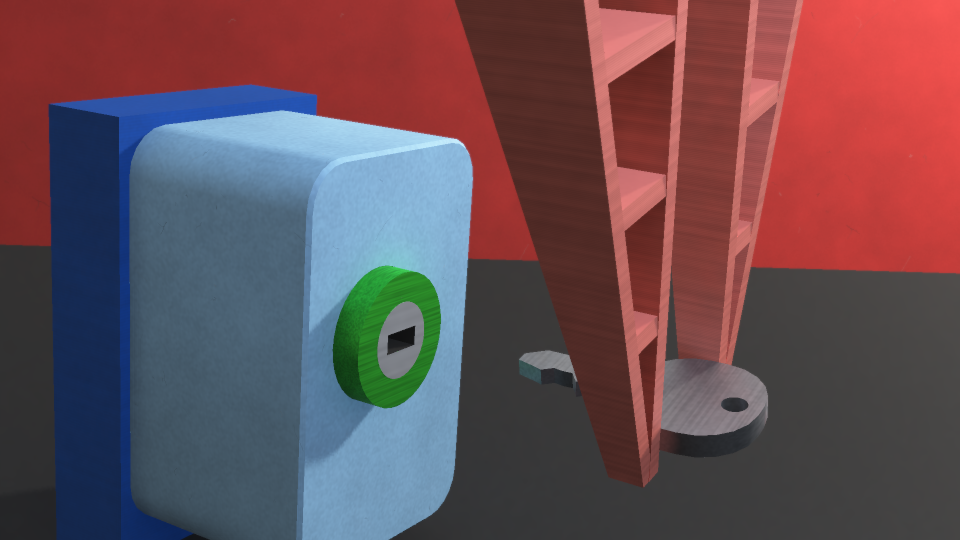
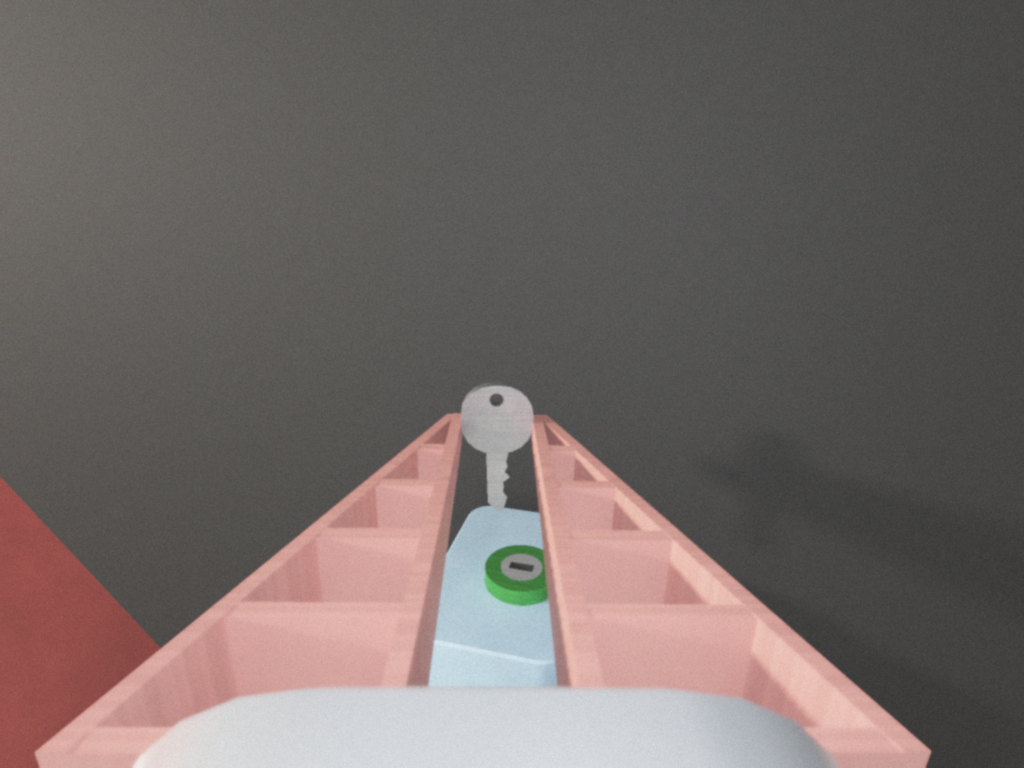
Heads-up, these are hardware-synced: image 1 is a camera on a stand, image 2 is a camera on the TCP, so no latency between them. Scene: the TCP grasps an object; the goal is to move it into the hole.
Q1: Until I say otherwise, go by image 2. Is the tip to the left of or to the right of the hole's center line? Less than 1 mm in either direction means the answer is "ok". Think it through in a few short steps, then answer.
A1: Tip at (499, 508), hole at (521, 566)
Gap along the axis ≈ 18.6 mm
Pushed straight in, it lands at (498, 559)
Its miss has a component of 22.9 px to the left
Scale that way ≈ 3.2 px/mm
Offset = 22.9 / 3.2 = 7.2 mm
Answer: left
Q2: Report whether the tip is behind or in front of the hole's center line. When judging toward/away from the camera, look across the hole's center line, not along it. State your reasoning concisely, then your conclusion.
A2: Image 2: tip at (499, 508), hole at (521, 566)
Image 1: tip at (522, 363), hole at (401, 340)
Let g be the gap along the axis, d the offset away from image 2's camera, and s the offset to the right in image 2
s ≈ -7.2 mm
In image 2 it looks 16.6 mm out along the axis: 0.8 g + 0.6 d + 0.02 s = 16.6
In image 1 it looks -1.4 mm across the axis (down is positive): 0.83 d + 0.56 s = -1.4
Solving: g = 18.6 mm, d = 3.2 mm
Answer: behind
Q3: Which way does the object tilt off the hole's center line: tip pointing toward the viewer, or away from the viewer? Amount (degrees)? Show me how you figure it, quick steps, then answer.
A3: If it were straight, the object would be seen about 58° from end-on
It's seen about 59° from end-on
Its back end leans 59 - 58 = 1° away from the viewer, so its tip points toward the viewer
Answer: 1° toward
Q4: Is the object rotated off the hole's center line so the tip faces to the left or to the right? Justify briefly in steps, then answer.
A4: Tip at (499, 508)
30 mm back along its center line: (497, 416)
If it were straight, that would be at (501, 416)
The difference has a component of 4.2 px to the left
At about 3.49 px/mm, that's 4.2 / 3.49 = 1.2 mm
Its back end leans asin(1.2 / 30) = 2° that way, so its tip points to the right
Answer: right
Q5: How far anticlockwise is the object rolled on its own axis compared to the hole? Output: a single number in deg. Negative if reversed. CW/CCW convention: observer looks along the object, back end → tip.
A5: 14
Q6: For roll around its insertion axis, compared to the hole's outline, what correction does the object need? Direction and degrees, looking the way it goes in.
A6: Clockwise 14°
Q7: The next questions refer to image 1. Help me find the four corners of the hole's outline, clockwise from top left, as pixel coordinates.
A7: (387, 335), (415, 325), (414, 344), (386, 355)
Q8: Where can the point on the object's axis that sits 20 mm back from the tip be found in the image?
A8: (636, 391)
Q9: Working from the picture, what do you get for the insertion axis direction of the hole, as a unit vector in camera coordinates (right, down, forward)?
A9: [-0.84, -0.19, 0.51]
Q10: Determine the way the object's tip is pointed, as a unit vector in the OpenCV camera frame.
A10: [-0.86, -0.18, 0.48]
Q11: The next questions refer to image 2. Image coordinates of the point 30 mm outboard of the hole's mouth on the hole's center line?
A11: (524, 480)
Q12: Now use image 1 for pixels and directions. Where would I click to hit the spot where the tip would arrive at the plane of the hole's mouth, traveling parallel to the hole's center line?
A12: (427, 338)
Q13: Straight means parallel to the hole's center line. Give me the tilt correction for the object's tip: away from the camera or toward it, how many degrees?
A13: Away from the camera, 2°
